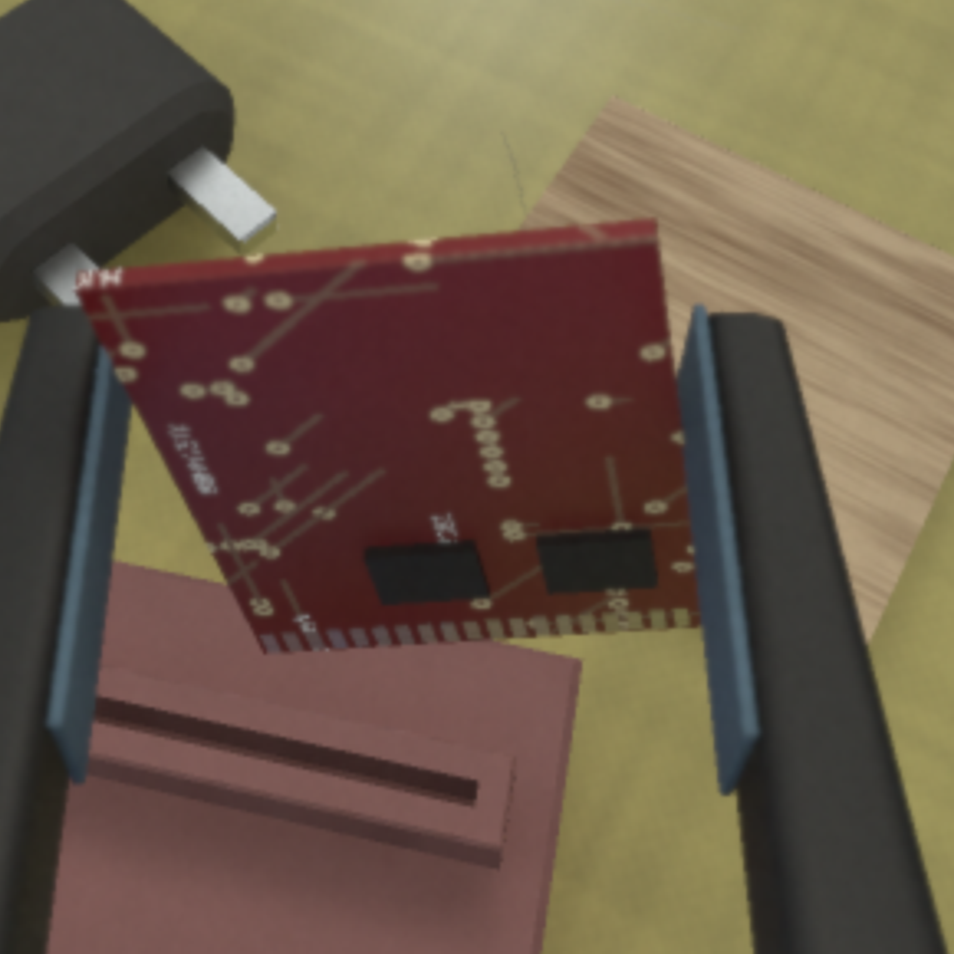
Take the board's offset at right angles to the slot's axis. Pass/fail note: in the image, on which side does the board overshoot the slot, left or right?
Right
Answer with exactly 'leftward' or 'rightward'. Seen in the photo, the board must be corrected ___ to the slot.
leftward
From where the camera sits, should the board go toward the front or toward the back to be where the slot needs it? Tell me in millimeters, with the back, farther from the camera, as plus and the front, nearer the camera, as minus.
-1.0 mm
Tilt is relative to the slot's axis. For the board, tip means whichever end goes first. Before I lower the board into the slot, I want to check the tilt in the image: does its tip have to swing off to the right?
No
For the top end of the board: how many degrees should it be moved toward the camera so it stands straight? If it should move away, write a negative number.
+4°
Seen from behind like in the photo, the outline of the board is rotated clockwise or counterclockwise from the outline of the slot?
counterclockwise
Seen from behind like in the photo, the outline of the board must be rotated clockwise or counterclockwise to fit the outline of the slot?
clockwise
